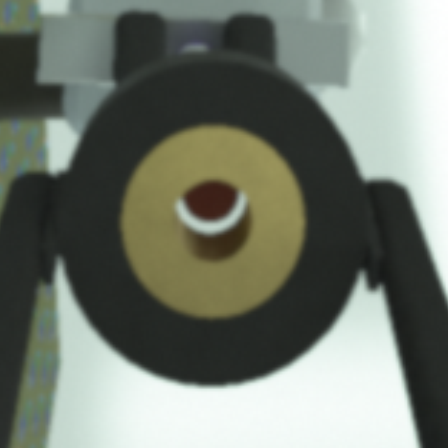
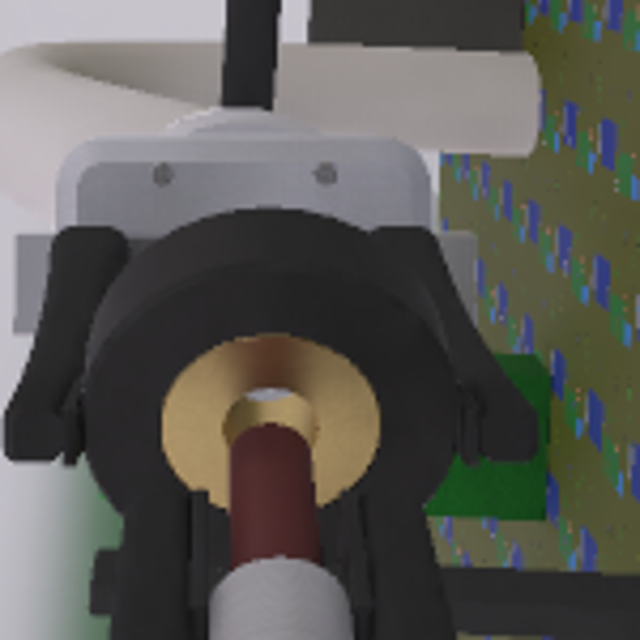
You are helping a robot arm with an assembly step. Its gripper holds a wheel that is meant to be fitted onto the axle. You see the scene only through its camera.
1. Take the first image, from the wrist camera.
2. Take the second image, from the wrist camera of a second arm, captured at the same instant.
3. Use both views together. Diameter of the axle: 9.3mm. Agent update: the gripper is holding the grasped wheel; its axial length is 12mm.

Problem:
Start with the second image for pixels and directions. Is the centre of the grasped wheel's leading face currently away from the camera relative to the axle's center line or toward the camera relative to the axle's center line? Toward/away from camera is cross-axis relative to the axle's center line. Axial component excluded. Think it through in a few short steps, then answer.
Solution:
The second image: leading end at (270, 429), axle at (270, 457)
The first image: leading end at (210, 194), axle at (210, 192)
Let g be the gap along the axis, d the offset away from the second image's camera, and s the offset to the right in the second image
s ≈ 0.2 mm
In the second image it looks 2.9 mm out along the axis: 0.66 g - 0.75 d = 2.9
In the first image it looks 0.3 mm out along the axis: 0.29 g + 0.94 d - 0.2 s = 0.3
Solving: g = 3.6 mm, d = -0.7 mm
Answer: toward
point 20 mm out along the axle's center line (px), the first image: (215, 238)
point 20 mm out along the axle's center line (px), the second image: (263, 343)
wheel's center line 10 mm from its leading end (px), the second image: (267, 371)
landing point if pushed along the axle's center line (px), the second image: (272, 451)
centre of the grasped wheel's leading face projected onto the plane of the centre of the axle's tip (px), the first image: (209, 187)
